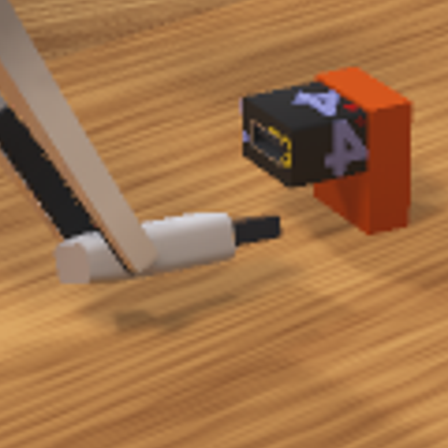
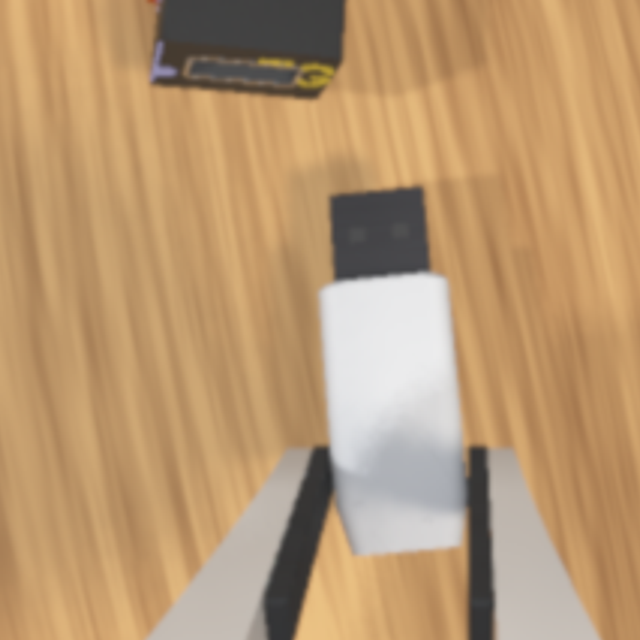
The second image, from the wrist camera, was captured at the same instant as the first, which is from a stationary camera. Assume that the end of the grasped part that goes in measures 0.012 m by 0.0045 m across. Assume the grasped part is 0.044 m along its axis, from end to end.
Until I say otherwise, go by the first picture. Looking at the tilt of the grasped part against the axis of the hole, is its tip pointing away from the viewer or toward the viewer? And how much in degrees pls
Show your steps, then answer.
If it were straight, the grasped part would be seen about 64° from end-on
It's seen about 58° from end-on
Its rear end leans 64 - 58 = 6° toward the viewer, so its tip points away from the viewer
Answer: away, 6°
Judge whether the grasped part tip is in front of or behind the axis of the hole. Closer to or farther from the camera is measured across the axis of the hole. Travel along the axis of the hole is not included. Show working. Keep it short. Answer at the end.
The first picture: tip at [265, 226], hole at [266, 142]
The second picture: tip at [377, 195], hole at [243, 71]
Let g be the gap along the axis, d the offset away from the first picture's camera, and s the offset downward in the first picture
s ≈ 16.6 mm
In the first picture it looks 3.7 mm out along the axis: 0.89 g + 0.45 d - 0.01 s = 3.7
In the second picture it looks 17.8 mm across the axis (right is positive): -0.95 d + 0.32 s = 17.8
Solving: g = 11.0 mm, d = -13.1 mm
Answer: in front
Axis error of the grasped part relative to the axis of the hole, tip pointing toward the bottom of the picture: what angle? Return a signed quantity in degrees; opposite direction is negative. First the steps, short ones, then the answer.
Tip at [265, 226]
30 mm back along its center line: [137, 251]
If it were straight, that would be at [131, 257]
The difference has a component of 5.0 px toward the top of the picture
At about 5.14 px/mm, that's 5.0 / 5.14 = 1.0 mm
Its rear end leans asin(1.0 / 30) = 2° that way, so its tip points toward the bottom of the picture
Answer: 2
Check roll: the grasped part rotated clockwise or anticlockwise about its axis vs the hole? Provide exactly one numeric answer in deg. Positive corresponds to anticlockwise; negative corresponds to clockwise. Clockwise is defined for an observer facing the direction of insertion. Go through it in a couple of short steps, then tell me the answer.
Across its tip, its midline runs from [263, 215] to [267, 237]
Matched to the hole, that would run from [266, 216] to [264, 236]
So it's rolled about 22° anticlockwise
Answer: 22
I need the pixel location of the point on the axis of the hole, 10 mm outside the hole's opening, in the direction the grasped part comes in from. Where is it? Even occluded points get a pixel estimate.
[223, 151]
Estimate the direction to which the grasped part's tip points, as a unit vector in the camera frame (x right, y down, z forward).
[0.83, -0.15, 0.55]
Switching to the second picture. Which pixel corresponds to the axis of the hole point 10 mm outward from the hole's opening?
[237, 152]
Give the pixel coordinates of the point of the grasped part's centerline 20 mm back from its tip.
[389, 349]
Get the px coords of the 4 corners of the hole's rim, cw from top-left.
[192, 58], [300, 69], [291, 85], [187, 75]
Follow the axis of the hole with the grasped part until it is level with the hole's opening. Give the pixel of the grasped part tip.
[379, 114]
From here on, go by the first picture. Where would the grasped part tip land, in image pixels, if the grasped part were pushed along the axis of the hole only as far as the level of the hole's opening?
[312, 215]
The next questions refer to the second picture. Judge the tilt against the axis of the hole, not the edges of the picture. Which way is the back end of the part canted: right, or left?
It's canted right.
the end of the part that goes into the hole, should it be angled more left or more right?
right
